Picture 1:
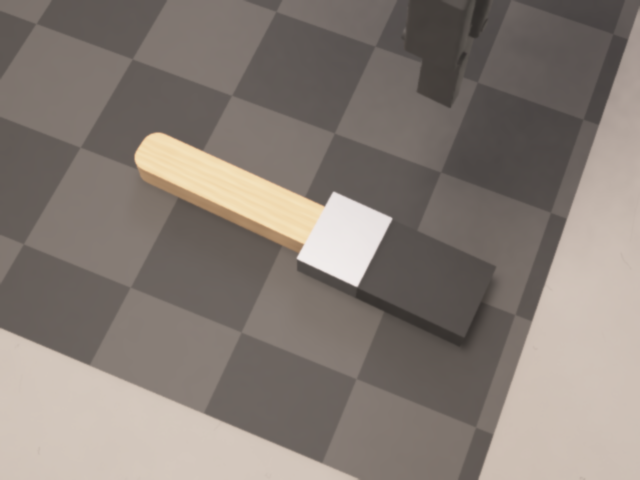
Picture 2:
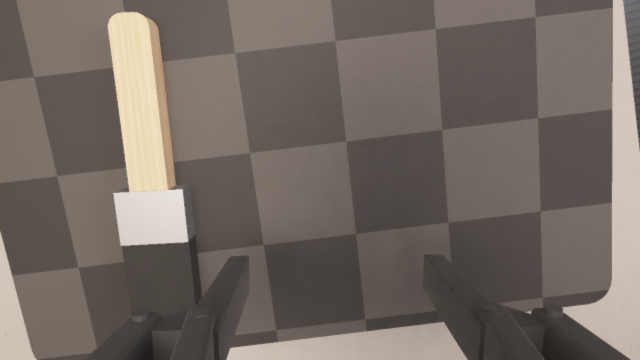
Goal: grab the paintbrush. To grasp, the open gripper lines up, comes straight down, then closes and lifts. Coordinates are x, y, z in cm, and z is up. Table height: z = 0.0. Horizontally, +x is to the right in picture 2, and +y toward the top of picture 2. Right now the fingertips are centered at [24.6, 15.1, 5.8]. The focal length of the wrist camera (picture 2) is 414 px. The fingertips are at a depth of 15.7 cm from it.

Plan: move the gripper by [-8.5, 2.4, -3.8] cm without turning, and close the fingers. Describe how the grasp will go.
The fingers miss it, and close on air.

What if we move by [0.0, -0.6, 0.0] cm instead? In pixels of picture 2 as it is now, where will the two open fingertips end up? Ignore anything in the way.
[249, 288] and [422, 287]

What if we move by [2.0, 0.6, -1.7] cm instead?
[303, 243] and [460, 242]

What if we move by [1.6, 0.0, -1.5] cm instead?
[293, 257] and [450, 256]

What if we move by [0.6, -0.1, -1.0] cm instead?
[268, 265] and [431, 263]

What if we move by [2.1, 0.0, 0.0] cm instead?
[304, 272] and [477, 271]

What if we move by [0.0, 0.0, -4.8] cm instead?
[263, 234] and [397, 234]

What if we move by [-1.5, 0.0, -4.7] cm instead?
[232, 235] and [367, 234]
